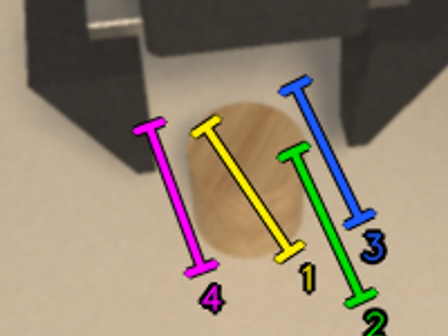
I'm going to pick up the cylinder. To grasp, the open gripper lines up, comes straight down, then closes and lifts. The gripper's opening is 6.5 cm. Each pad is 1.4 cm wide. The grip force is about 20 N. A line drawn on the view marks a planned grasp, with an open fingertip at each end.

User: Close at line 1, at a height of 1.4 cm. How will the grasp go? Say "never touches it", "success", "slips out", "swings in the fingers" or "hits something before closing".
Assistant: success
